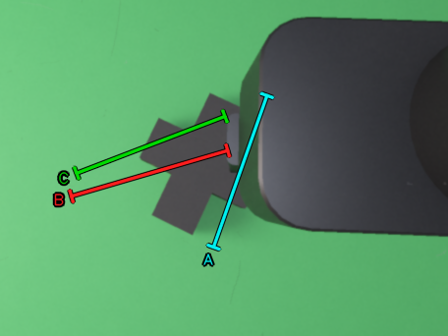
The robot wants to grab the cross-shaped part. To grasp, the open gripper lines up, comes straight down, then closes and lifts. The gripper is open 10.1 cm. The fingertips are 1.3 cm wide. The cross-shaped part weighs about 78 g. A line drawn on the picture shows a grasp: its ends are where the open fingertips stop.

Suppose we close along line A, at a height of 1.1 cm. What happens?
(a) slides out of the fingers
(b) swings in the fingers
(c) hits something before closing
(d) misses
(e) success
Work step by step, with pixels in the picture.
Open fingertips: [213, 247] and [267, 95]
Way in: clear.
The fingers overlap it by 1.5 cm from their tips.
Width at the pads: 2.7 cm
Once gripped, the pads press on it head-on.
Weight: about 78 g
Center of mass: [200, 163], 2.5 cm horizontally from the middle of where it's gripped
The pads can hold that.
Answer: e
